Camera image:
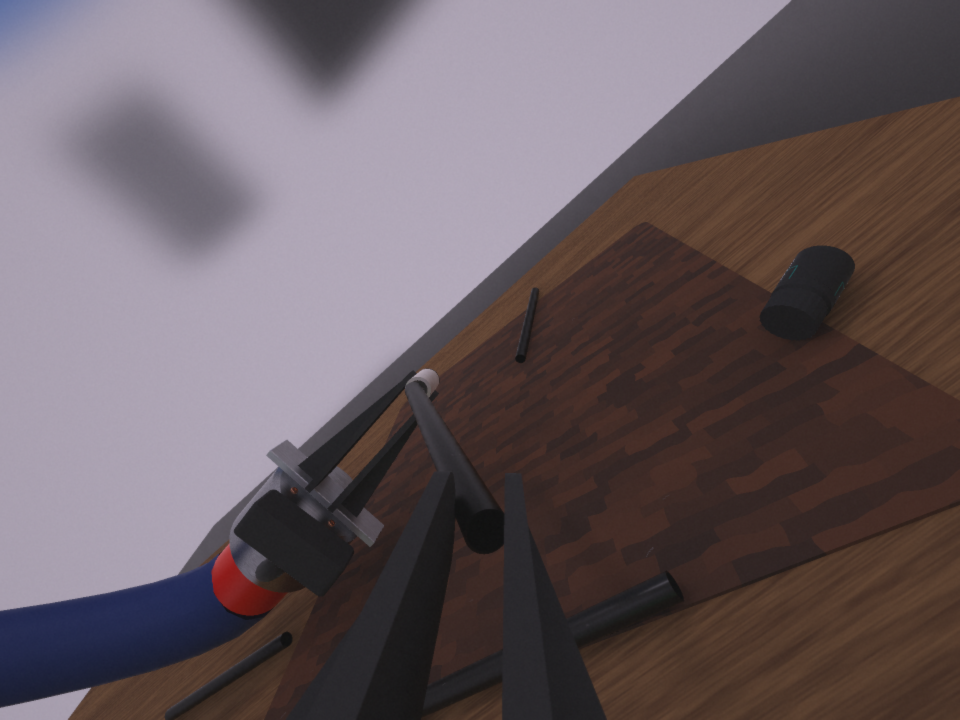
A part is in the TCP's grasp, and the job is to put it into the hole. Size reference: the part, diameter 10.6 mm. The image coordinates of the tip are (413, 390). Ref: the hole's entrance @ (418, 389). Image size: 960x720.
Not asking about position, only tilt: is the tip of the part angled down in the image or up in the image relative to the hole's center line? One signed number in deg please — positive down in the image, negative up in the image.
1
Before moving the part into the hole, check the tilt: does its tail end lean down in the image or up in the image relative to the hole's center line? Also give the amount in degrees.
1° up
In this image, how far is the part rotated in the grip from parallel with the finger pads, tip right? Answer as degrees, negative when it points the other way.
-18
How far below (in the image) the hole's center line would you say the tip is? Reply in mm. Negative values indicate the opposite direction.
-0.5
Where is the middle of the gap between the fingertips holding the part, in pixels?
(480, 501)
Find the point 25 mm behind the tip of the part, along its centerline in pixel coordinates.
(418, 398)
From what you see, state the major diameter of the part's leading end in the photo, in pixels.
18
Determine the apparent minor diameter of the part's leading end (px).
17
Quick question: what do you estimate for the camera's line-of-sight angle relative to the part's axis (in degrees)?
12
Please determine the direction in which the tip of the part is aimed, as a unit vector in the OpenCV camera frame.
[-0.25, -0.11, 0.96]
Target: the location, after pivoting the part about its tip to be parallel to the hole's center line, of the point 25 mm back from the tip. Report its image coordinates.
(403, 399)
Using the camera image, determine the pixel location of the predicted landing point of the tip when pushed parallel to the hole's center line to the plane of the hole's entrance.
(415, 389)
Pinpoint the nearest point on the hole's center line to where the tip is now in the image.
(416, 391)
